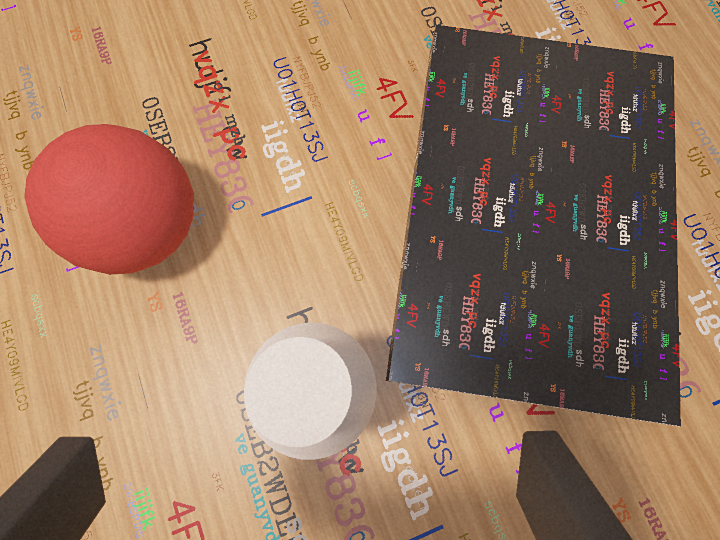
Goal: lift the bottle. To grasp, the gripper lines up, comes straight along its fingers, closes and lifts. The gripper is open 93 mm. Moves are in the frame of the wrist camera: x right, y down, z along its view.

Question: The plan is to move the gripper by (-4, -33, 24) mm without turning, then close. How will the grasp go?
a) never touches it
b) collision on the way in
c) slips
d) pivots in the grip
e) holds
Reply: c

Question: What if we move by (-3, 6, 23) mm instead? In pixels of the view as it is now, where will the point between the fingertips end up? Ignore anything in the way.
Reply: (309, 452)

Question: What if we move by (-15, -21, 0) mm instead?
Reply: (244, 370)

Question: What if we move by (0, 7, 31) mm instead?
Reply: (322, 441)

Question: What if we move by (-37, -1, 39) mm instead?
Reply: (206, 406)
